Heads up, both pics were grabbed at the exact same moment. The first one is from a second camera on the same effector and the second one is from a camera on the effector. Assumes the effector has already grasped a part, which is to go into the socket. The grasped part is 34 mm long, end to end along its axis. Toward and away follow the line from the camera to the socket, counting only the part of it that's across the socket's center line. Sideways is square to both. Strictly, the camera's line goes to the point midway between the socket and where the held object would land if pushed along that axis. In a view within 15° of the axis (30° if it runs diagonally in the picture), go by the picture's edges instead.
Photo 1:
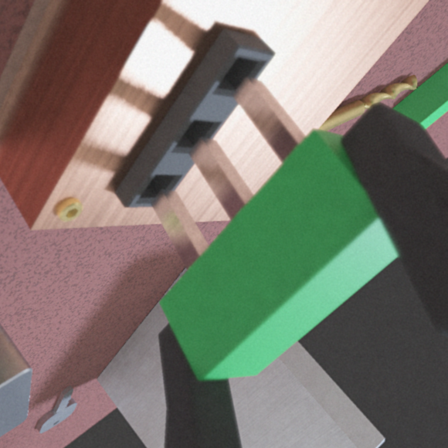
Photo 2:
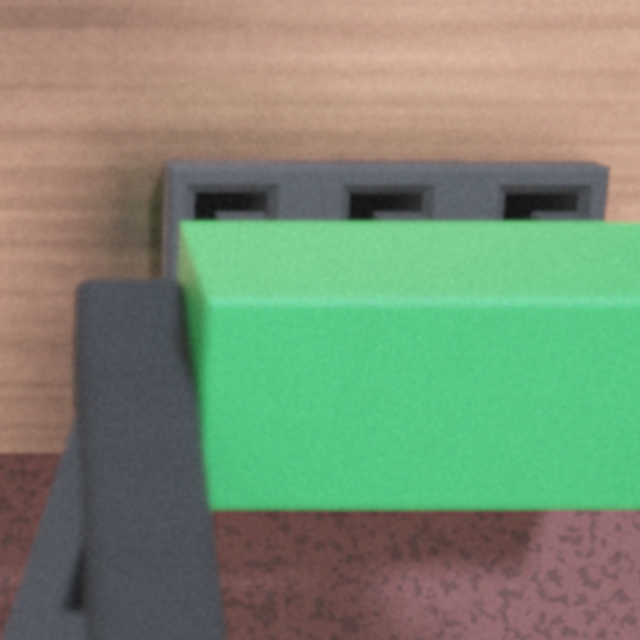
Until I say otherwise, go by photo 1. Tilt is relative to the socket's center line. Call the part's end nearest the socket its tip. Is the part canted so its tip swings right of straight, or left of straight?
Right

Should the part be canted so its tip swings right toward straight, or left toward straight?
Left

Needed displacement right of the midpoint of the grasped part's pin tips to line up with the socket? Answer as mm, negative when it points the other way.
0

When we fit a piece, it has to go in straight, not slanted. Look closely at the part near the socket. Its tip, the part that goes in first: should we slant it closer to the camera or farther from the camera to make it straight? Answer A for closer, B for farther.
A

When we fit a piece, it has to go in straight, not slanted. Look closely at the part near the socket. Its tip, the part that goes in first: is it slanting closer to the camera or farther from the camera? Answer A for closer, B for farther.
B

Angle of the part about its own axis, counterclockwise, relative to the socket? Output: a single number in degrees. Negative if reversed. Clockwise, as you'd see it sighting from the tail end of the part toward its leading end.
0

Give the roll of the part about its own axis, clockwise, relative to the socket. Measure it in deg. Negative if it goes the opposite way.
0
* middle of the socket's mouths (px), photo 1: x=196, y=137
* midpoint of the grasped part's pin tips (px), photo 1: x=202, y=146
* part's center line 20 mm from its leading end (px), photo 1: x=261, y=236
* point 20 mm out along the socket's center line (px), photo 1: x=267, y=223
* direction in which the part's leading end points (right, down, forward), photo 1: [-0.34, -0.78, 0.53]
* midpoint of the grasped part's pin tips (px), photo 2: x=395, y=235
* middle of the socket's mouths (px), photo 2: x=386, y=230
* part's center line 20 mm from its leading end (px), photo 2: x=465, y=325
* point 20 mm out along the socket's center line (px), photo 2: x=451, y=276
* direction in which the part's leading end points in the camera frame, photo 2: [0.00, -0.39, 0.92]
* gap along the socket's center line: 2 mm
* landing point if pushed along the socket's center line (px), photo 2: x=389, y=231
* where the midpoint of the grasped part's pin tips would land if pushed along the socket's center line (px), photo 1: x=195, y=138

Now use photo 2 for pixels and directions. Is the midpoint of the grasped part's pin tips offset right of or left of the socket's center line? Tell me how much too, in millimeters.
0 mm
